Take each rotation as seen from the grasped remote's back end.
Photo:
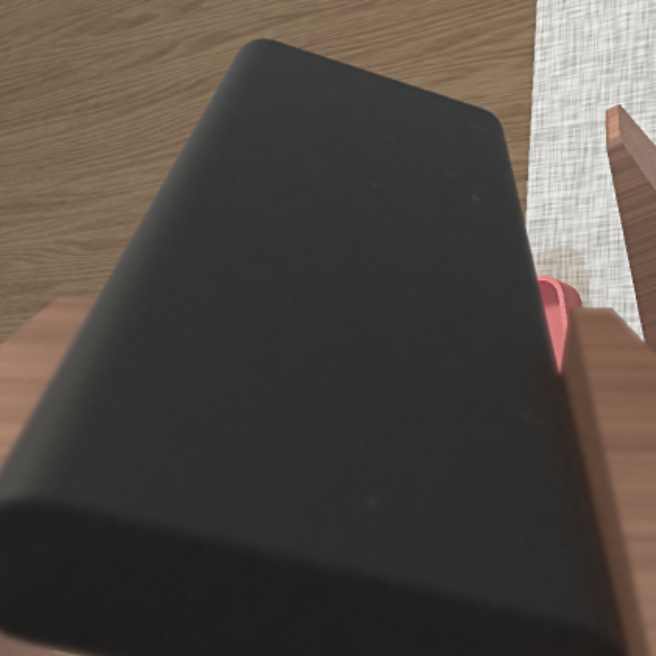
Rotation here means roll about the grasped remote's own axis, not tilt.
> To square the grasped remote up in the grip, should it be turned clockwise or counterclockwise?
counterclockwise
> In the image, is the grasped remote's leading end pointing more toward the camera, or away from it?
away
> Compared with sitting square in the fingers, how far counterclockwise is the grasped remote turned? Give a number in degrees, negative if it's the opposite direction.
-17
